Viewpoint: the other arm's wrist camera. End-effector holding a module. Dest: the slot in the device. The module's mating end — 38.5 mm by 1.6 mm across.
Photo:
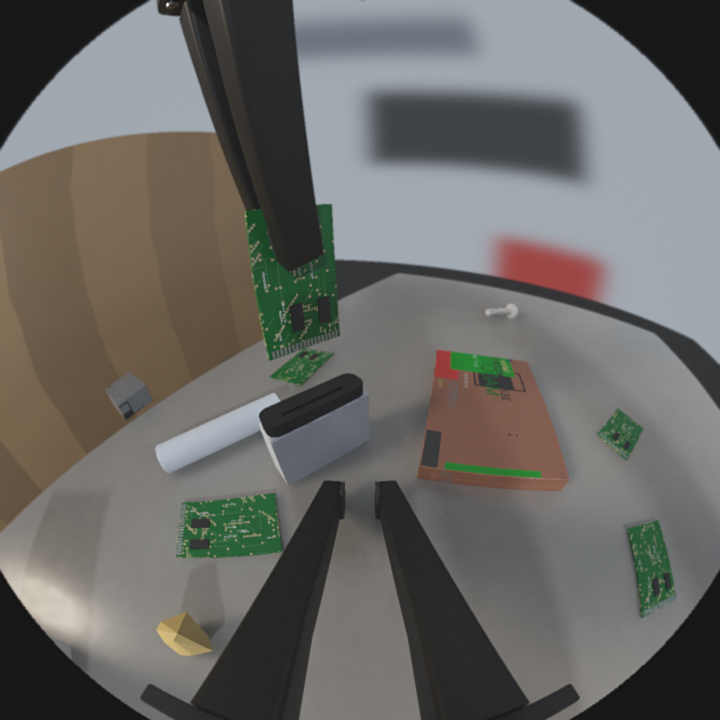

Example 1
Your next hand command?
It's lined up and straight, so push it straight in.
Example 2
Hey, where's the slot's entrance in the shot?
(314, 399)
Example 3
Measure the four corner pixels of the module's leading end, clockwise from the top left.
(268, 359), (338, 335), (339, 336), (269, 361)
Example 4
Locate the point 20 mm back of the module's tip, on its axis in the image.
(300, 307)
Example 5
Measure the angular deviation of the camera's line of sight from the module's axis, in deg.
64°
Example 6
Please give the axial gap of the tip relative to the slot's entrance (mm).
32 mm
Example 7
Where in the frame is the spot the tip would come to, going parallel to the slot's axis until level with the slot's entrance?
(314, 399)
